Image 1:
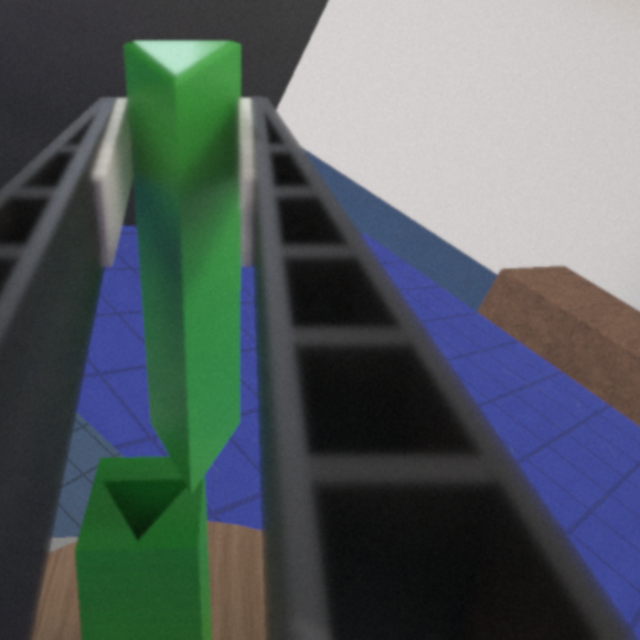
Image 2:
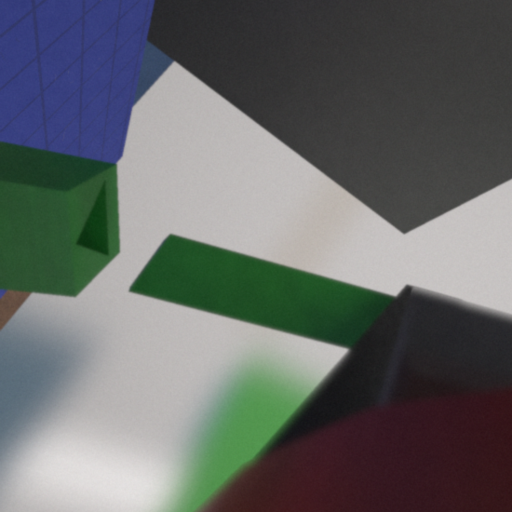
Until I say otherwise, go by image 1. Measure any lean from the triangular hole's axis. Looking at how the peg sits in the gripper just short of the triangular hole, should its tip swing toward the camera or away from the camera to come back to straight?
Its tip should swing 15° toward the camera.

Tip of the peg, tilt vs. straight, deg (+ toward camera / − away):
-15°

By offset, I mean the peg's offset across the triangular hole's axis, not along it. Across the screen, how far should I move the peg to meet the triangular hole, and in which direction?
10 mm to the left

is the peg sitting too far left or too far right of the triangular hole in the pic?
too far right

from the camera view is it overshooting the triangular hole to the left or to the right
to the right
